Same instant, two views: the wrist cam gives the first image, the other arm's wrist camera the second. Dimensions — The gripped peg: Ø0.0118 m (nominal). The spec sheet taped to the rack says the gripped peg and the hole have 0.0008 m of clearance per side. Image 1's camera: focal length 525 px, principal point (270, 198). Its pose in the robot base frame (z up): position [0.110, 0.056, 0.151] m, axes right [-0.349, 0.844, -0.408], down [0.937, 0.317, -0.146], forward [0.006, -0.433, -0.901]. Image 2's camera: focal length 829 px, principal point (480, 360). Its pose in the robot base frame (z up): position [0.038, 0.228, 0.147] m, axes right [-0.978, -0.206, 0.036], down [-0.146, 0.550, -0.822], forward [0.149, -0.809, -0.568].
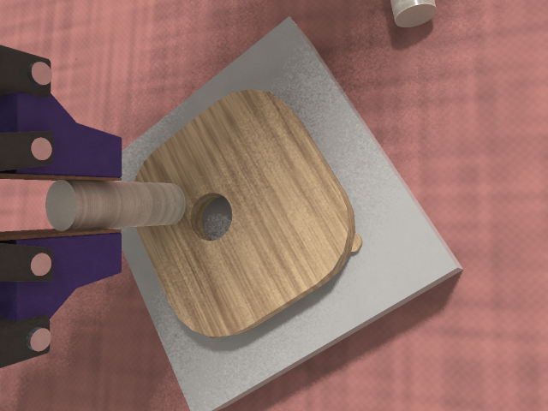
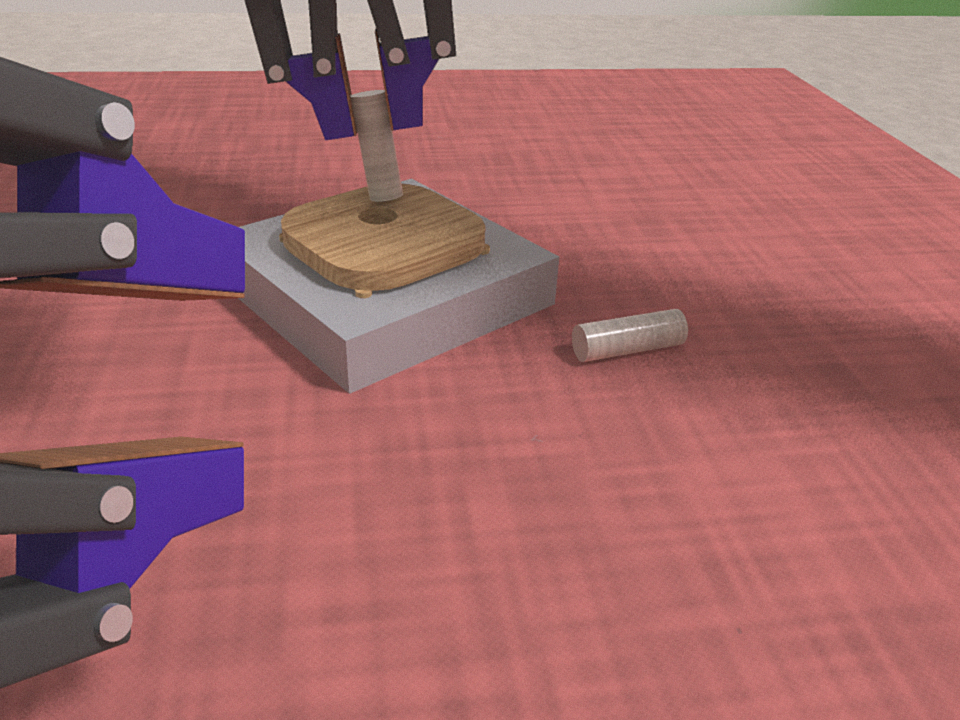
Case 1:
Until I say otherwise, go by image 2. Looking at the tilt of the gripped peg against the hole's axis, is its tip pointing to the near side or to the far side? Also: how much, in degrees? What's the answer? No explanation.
near side, 9 deg
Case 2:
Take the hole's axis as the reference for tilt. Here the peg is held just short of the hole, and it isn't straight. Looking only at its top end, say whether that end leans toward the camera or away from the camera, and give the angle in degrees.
Away from the camera, 9°
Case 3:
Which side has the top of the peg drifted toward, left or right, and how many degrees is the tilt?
Left, 8°
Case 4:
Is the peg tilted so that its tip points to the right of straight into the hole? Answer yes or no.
yes
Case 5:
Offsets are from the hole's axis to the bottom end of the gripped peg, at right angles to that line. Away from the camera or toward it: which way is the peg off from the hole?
away
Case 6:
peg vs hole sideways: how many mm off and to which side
3.2 mm, right
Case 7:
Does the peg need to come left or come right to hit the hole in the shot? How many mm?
Left, 3.2 mm
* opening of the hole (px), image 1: (210, 216)
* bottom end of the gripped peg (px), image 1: (170, 203)
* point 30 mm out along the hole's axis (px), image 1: (142, 201)
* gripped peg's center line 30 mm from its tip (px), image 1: (79, 205)
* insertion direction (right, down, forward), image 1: [0.41, 0.15, 0.90]
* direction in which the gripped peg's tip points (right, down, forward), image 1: [0.55, 0.00, 0.83]
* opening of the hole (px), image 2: (377, 215)
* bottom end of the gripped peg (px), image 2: (386, 196)
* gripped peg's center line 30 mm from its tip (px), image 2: (370, 108)
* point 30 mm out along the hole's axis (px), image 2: (374, 128)
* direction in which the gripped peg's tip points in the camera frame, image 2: [0.13, 0.89, 0.44]
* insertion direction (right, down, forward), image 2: [-0.04, 0.82, 0.57]
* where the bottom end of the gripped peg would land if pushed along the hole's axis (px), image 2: (386, 200)
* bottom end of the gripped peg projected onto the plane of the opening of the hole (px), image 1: (173, 204)
